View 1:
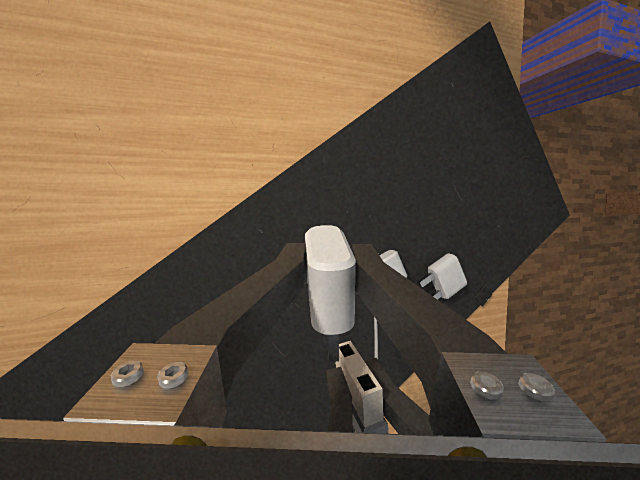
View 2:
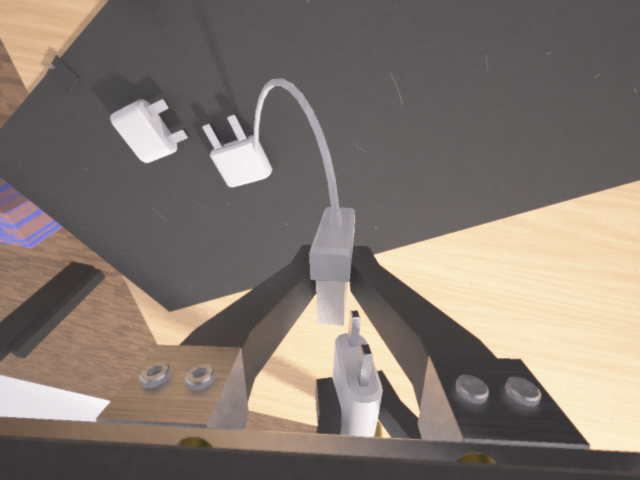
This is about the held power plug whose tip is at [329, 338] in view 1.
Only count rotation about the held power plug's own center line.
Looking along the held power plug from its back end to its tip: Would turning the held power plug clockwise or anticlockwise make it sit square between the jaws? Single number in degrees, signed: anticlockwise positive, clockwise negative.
-7
